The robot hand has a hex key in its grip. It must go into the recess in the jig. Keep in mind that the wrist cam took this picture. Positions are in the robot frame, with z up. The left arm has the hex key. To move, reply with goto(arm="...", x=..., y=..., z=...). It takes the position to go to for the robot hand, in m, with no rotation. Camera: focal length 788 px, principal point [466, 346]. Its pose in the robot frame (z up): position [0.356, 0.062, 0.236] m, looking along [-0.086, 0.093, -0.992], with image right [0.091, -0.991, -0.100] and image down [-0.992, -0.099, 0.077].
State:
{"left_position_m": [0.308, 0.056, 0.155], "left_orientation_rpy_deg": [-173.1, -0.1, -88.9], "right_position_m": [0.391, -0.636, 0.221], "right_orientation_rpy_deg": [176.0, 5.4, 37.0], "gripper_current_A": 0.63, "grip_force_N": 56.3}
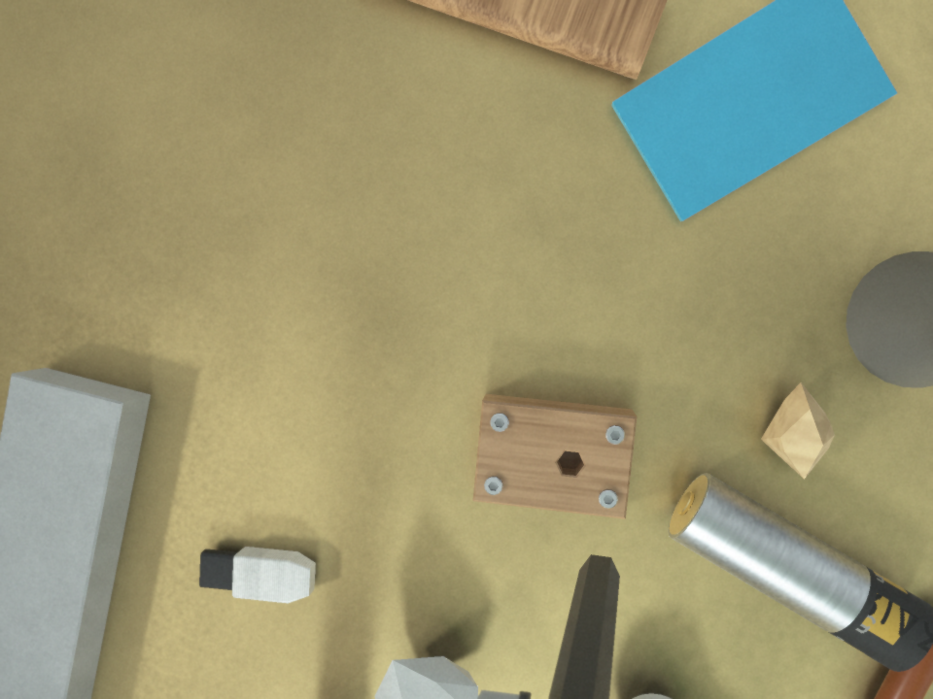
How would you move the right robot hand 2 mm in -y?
goto(arm="right", x=0.391, y=-0.638, z=0.221)
